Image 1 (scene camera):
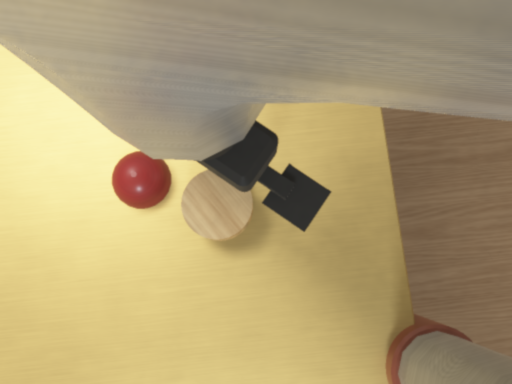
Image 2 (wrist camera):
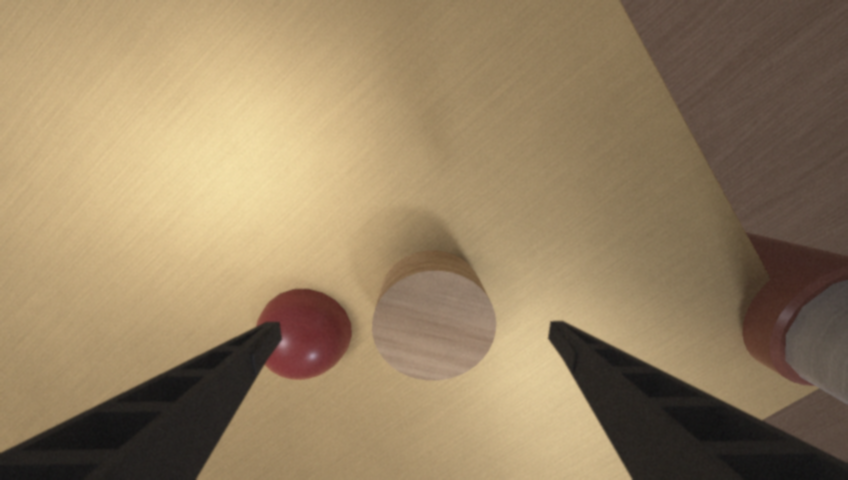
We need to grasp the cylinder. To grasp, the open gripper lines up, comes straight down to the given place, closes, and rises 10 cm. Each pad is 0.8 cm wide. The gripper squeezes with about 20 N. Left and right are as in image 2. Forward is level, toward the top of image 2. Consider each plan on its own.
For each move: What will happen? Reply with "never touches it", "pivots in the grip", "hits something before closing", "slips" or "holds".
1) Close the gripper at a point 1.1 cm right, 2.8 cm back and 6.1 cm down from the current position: holds
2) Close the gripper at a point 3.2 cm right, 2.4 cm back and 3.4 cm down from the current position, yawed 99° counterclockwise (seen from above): never touches it
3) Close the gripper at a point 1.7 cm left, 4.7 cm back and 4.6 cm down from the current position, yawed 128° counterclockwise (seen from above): slips
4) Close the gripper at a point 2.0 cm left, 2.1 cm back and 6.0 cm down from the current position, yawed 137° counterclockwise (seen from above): hits something before closing
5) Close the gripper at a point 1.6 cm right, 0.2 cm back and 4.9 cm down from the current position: slips
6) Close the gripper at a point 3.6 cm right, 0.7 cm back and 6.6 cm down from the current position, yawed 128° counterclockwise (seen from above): slips
